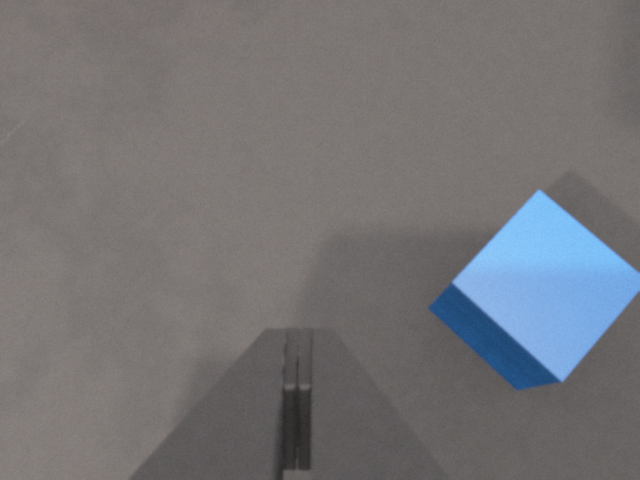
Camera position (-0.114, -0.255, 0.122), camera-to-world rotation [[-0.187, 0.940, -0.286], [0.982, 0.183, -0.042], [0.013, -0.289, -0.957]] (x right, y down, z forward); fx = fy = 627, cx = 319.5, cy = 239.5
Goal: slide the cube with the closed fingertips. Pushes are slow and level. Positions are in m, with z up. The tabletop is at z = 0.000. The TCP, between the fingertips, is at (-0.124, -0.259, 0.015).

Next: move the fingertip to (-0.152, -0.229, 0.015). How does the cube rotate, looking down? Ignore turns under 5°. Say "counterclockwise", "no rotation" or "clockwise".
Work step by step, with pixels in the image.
The push goes from (299, 365) to (489, 240).
In the image, it goes mostly right.
The center of mass is at (527, 295). Projected to the push's height, it's at (533, 291).
The push's line passes above the center of mass.
Pushing right, above the center of mass, turns it clockwise.
Answer: clockwise
